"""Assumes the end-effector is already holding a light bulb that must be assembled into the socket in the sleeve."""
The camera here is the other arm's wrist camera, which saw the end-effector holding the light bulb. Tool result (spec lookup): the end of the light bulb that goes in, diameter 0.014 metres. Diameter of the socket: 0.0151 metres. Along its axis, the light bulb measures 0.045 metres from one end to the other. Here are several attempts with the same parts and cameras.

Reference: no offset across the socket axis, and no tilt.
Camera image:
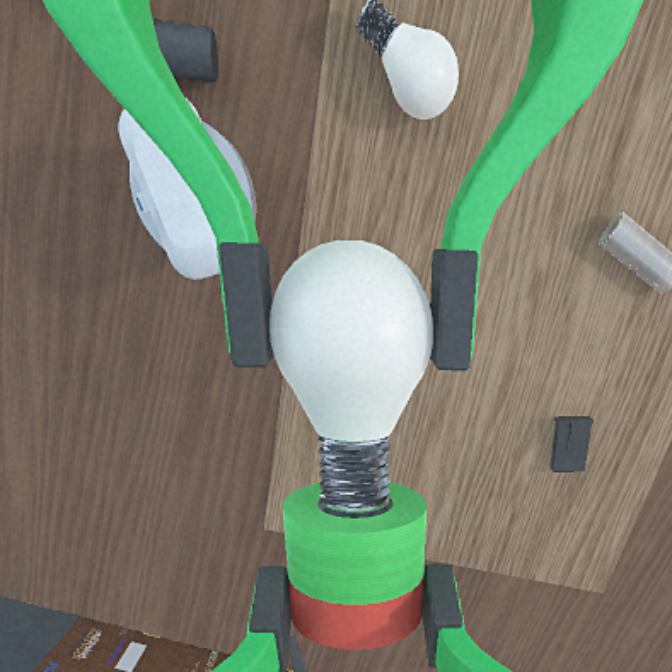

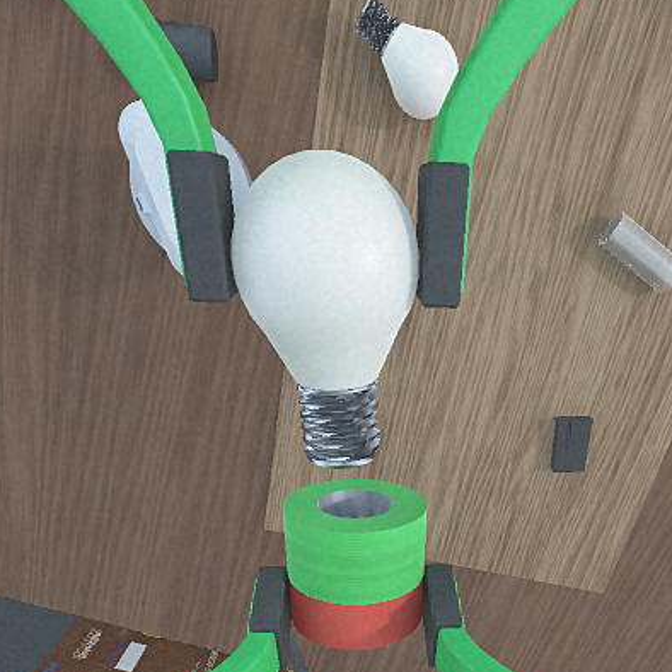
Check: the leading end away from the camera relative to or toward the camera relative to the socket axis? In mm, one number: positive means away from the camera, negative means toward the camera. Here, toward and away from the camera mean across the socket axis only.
-4

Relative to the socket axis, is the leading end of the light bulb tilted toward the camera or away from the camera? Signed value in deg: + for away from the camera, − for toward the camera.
7

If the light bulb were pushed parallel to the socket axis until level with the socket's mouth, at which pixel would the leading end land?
(344, 511)

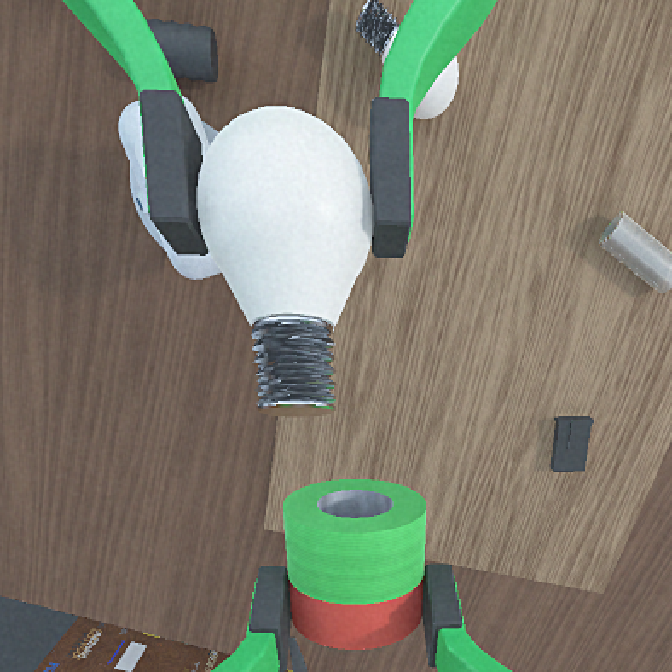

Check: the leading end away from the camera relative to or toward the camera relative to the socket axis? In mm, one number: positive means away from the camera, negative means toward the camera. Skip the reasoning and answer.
-6

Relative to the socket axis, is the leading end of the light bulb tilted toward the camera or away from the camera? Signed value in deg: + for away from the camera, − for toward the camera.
-21

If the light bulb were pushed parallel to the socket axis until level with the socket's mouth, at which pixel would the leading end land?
(303, 517)

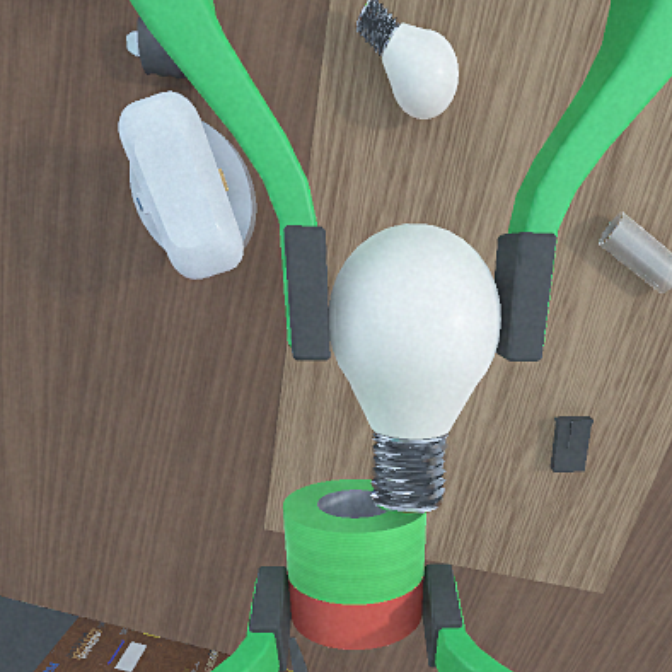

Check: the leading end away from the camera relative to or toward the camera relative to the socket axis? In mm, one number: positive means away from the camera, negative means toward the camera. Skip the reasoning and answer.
-5

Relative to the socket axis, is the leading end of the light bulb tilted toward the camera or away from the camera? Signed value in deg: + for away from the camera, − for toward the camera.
1

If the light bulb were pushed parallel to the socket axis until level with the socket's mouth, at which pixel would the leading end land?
(406, 514)

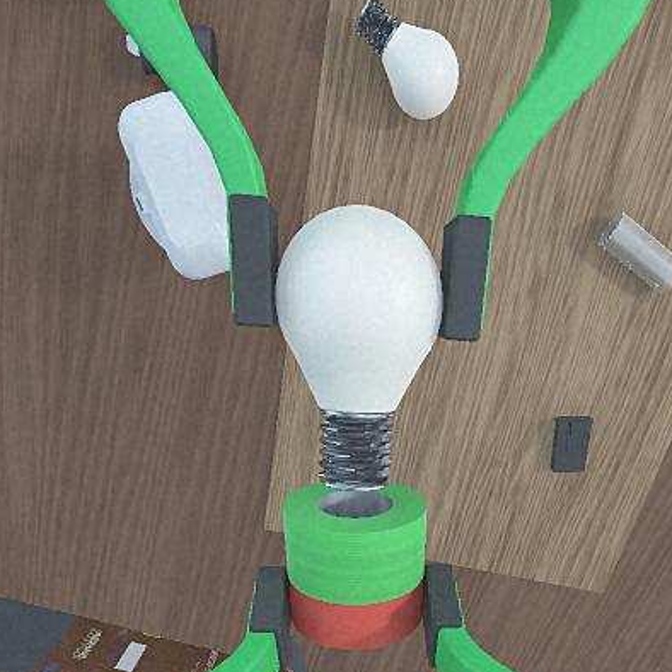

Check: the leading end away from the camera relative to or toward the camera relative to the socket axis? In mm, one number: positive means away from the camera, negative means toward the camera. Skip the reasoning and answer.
-3

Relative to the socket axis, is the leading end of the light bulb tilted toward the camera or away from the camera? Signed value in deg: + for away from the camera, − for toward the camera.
-5

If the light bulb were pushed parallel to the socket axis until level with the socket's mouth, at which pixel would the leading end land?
(355, 508)

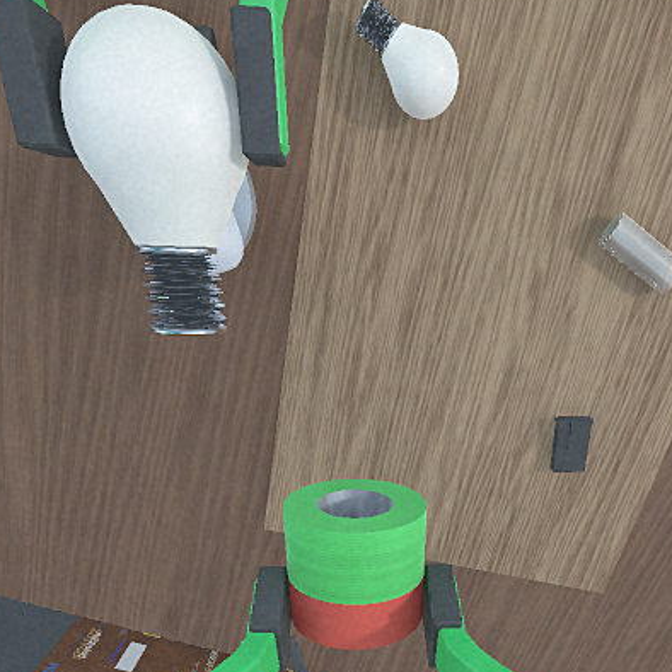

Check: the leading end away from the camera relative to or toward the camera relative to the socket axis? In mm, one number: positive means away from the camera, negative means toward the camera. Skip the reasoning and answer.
16

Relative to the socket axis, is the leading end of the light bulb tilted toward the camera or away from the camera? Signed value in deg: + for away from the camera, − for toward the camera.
0

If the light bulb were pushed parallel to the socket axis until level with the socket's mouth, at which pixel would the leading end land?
(211, 482)

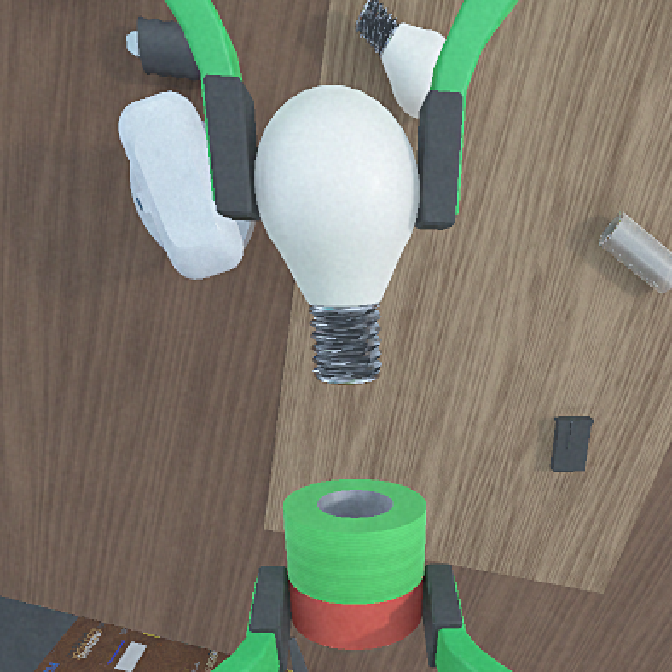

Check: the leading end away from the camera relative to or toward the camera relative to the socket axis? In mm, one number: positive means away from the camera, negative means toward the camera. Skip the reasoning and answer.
14

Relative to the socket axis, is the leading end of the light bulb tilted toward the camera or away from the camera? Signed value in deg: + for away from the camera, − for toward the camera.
5

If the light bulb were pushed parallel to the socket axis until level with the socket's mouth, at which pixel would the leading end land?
(350, 479)

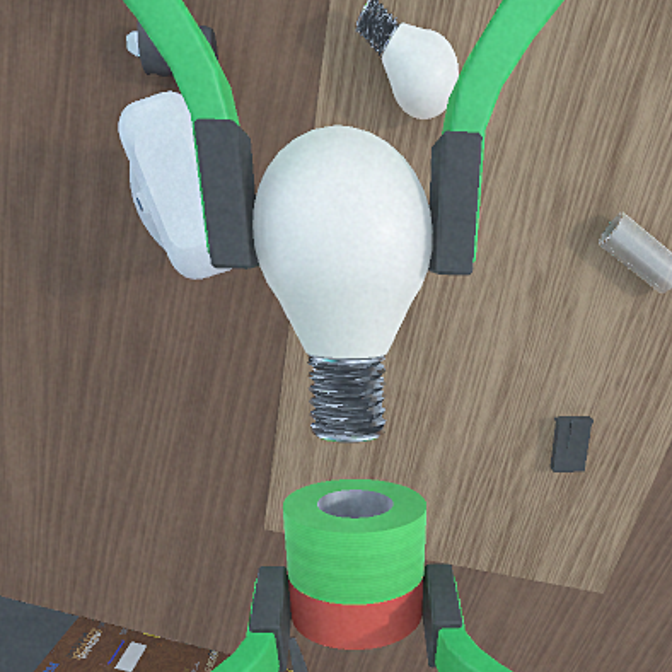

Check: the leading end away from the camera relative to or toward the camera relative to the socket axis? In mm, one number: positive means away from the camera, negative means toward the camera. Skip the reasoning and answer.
-2

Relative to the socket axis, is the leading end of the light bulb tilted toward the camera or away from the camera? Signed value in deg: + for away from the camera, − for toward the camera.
0

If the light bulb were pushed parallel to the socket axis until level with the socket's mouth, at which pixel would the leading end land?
(350, 506)
